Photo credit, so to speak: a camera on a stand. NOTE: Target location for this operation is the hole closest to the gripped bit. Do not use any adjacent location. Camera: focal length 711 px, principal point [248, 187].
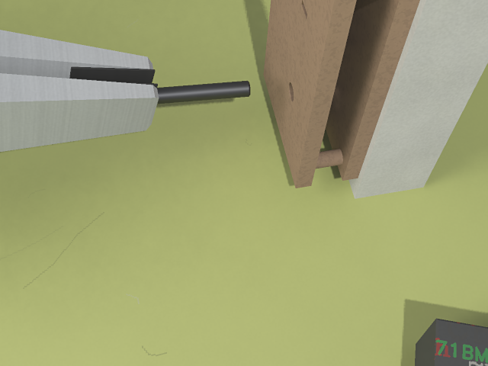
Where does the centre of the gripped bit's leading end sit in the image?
[249, 88]
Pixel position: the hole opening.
[291, 91]
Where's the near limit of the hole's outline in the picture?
[293, 91]
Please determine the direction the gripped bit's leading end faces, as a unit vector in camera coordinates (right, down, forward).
[0.99, -0.09, 0.10]
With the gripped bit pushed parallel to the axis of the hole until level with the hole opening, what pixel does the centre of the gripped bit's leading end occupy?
[287, 83]
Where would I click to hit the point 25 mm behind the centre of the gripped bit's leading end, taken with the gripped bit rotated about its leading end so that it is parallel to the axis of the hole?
[163, 100]
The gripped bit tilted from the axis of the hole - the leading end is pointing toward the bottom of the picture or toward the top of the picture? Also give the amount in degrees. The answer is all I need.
Down, 3 degrees
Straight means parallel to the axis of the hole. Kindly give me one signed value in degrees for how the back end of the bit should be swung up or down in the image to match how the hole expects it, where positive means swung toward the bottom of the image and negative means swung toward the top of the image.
+3°
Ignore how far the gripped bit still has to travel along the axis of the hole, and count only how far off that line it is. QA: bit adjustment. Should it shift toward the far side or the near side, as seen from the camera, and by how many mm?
Near side, 3.2 mm
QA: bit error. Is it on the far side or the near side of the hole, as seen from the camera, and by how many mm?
Far side, 3.2 mm
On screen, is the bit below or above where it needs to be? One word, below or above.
above
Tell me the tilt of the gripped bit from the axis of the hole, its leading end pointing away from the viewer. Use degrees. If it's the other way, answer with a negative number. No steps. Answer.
-3
